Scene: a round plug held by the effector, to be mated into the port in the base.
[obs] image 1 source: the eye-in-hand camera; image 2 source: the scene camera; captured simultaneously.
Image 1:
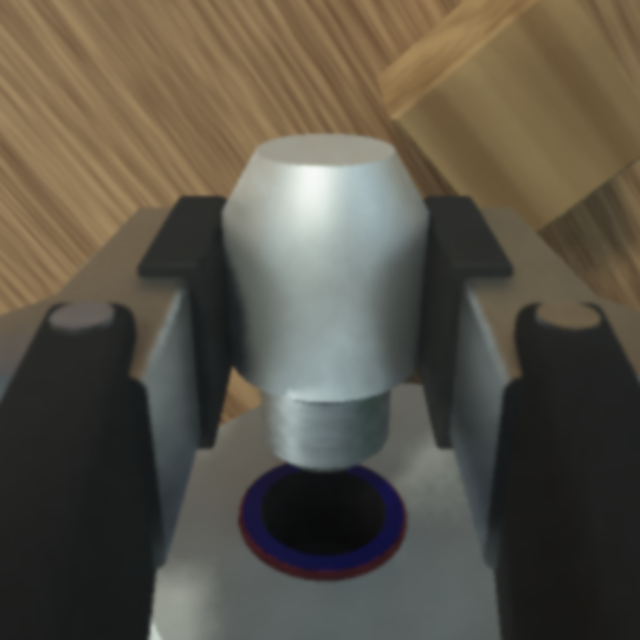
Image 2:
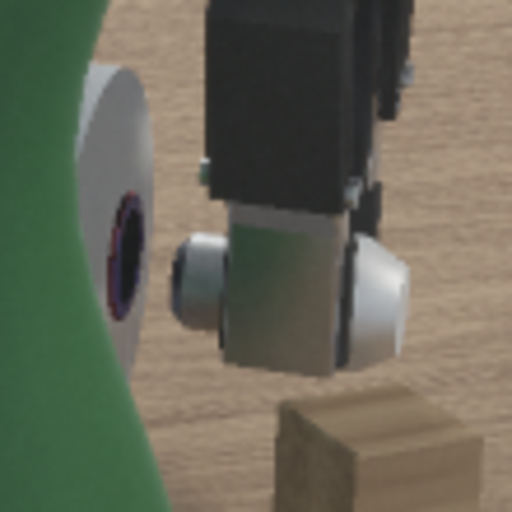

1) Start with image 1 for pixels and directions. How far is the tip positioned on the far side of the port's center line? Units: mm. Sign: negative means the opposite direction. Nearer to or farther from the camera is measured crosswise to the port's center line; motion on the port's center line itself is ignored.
3
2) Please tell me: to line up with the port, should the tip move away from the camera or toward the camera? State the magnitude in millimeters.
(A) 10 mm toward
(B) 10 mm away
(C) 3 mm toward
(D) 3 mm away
C
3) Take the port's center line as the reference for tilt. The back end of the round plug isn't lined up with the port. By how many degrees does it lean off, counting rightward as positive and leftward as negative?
-2.0°
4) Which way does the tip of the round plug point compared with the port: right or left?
Right
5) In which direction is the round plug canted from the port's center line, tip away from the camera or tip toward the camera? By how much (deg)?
toward, 1.4°
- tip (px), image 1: [325, 444]
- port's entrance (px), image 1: [323, 508]
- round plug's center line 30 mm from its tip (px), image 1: [325, 227]
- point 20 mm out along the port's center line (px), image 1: [328, 381]
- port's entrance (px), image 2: [129, 256]
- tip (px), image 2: [176, 278]
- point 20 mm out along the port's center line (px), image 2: [242, 271]
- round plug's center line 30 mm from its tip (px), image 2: [348, 303]
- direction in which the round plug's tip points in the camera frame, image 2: [-0.96, -0.09, 0.28]
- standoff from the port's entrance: 8 mm
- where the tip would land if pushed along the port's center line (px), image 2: [128, 272]
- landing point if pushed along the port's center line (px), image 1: [323, 494]
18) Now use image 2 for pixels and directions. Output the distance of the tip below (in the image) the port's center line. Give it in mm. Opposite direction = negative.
3
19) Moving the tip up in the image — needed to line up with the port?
yes
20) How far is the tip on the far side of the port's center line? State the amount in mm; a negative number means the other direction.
1
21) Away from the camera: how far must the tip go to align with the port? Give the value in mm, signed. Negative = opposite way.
-1
